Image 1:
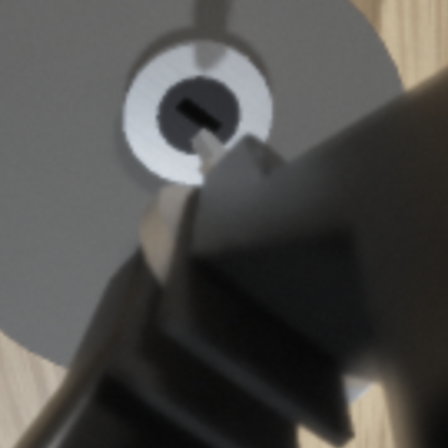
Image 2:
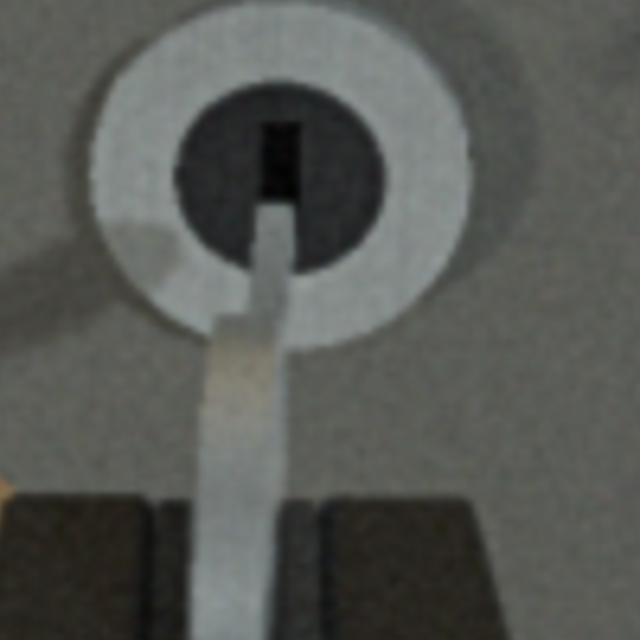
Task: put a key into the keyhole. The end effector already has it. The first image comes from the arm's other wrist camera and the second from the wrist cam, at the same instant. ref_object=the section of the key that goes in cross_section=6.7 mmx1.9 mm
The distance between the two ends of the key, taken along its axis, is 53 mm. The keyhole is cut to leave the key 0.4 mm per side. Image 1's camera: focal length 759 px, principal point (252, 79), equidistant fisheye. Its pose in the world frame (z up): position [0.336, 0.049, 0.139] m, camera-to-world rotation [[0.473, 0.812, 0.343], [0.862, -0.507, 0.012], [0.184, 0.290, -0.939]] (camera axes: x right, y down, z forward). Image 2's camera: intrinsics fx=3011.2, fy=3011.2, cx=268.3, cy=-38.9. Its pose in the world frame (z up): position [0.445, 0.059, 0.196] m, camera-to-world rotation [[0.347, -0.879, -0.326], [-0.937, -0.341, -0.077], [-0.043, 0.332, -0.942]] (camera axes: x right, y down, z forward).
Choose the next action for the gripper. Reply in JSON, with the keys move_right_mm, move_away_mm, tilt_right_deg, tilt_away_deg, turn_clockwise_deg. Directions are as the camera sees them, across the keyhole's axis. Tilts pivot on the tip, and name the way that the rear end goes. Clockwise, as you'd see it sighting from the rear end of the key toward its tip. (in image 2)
{"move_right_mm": -0.1, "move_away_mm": 0.0, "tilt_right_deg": 0, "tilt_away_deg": 0, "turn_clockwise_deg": 0}
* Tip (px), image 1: (204, 136)
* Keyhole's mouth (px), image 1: (198, 116)
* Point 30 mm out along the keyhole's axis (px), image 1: (230, 204)
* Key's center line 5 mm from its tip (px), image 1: (209, 150)
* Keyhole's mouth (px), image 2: (280, 179)
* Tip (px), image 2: (276, 236)
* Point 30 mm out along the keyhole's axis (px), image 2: (256, 420)
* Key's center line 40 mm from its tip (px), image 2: (241, 613)
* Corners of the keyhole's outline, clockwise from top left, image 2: (258, 121), (302, 122), (300, 237), (257, 236)
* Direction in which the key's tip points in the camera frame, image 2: [0.04, -0.33, 0.94]
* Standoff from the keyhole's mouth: 8.0 mm
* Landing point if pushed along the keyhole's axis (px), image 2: (282, 179)
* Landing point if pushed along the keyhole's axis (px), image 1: (198, 117)
